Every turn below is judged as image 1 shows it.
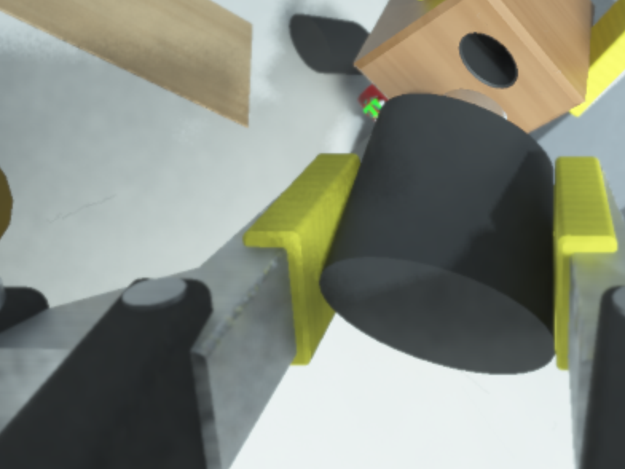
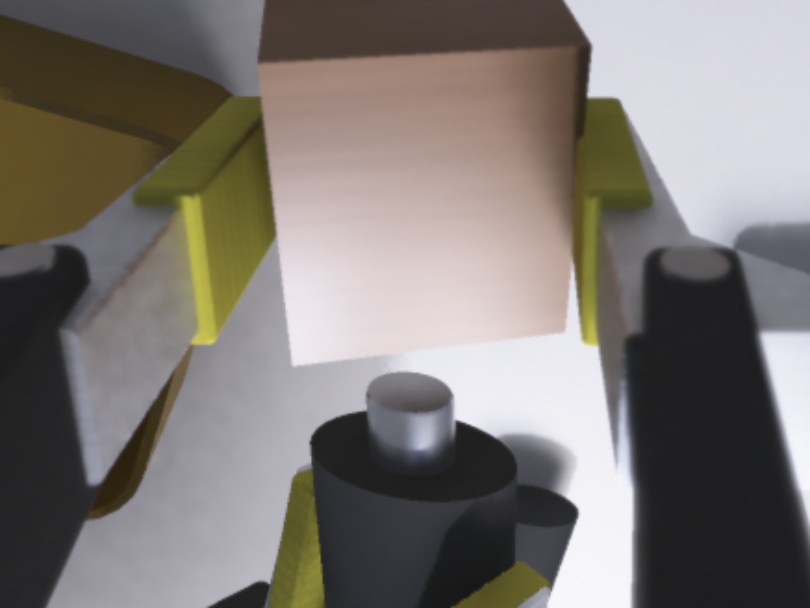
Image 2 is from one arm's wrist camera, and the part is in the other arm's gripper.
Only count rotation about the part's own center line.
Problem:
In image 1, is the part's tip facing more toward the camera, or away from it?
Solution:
Away

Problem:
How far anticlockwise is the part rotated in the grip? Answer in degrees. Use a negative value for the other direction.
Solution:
-28

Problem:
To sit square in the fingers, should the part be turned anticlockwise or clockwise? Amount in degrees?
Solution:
28° anticlockwise
